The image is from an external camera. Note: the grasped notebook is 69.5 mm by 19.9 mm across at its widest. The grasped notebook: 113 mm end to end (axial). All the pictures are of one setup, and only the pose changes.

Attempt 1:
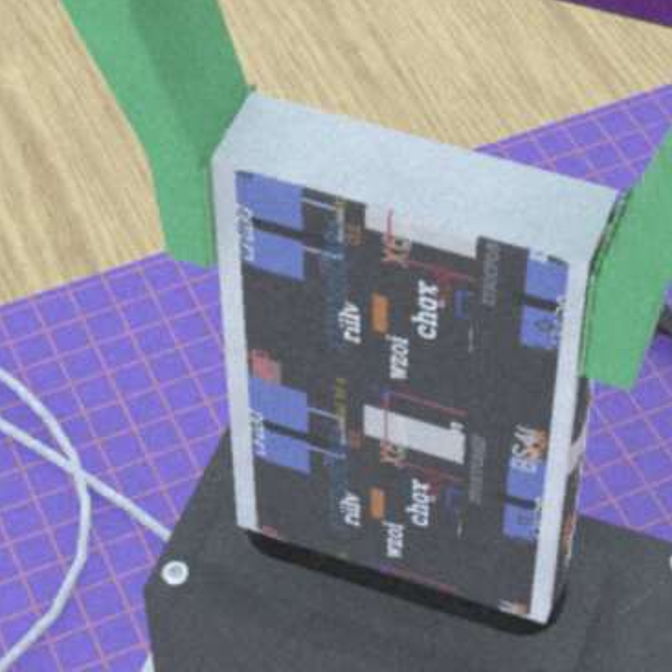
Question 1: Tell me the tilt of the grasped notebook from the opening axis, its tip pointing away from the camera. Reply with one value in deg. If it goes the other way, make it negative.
0

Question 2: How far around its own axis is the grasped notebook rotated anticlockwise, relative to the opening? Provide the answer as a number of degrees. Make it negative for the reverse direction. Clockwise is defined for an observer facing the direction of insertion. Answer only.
0

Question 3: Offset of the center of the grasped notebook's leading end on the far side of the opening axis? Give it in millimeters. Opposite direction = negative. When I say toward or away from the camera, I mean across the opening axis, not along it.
0
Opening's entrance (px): (405, 555)
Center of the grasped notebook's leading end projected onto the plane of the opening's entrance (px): (405, 555)
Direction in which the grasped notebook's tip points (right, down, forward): [-0.01, 0.67, 0.74]

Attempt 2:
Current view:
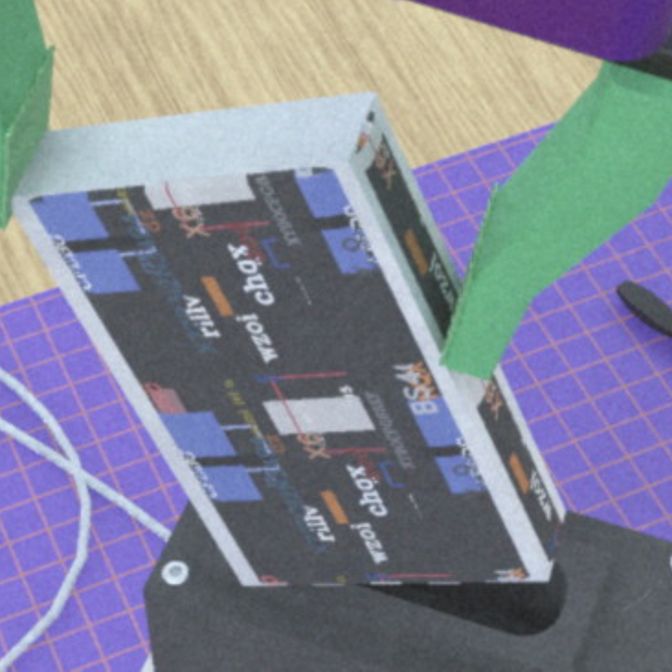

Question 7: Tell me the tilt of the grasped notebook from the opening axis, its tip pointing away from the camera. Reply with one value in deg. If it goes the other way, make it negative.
-7

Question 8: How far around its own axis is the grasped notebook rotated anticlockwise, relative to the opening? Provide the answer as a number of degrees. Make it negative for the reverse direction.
6

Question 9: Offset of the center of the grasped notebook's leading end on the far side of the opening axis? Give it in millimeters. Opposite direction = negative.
-7
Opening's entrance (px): (405, 555)
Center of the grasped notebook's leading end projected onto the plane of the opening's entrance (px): (402, 584)
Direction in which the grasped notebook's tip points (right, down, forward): [0.34, 0.72, 0.61]

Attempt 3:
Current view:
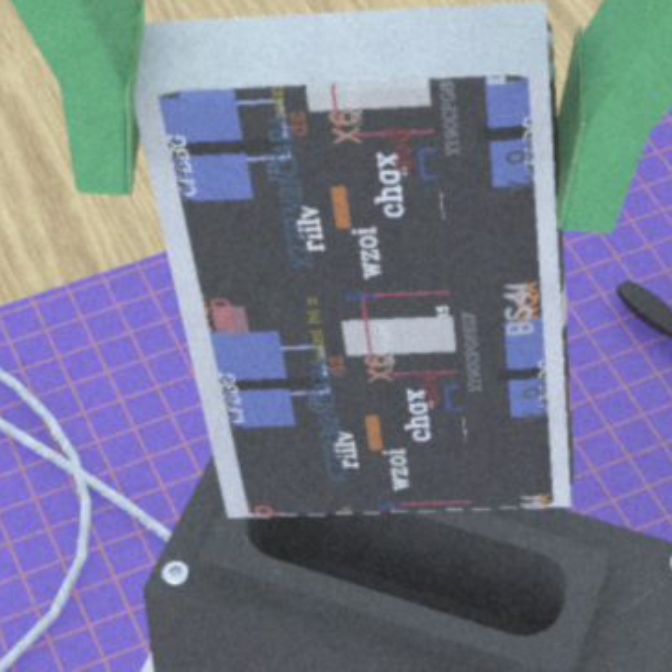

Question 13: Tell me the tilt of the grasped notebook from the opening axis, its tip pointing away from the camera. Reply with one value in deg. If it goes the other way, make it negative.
-4

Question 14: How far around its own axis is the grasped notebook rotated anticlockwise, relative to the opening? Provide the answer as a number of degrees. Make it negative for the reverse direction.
19

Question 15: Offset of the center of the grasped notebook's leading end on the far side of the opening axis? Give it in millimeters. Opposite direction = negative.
-2
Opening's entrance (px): (405, 555)
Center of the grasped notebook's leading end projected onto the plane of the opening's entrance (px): (399, 564)
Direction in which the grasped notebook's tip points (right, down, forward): [0.09, 0.71, 0.69]

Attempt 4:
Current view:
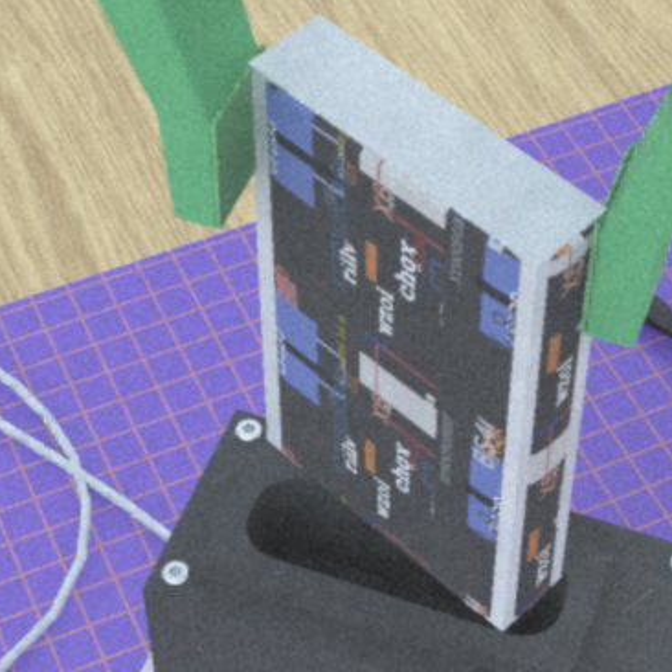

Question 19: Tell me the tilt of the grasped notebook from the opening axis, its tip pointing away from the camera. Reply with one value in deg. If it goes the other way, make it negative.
0

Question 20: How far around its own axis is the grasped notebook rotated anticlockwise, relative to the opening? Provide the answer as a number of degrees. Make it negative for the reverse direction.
-24

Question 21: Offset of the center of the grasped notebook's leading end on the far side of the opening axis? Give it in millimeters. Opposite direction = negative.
5
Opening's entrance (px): (405, 555)
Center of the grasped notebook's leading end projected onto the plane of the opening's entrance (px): (411, 537)
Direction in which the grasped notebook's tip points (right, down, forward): [-0.01, 0.67, 0.74]
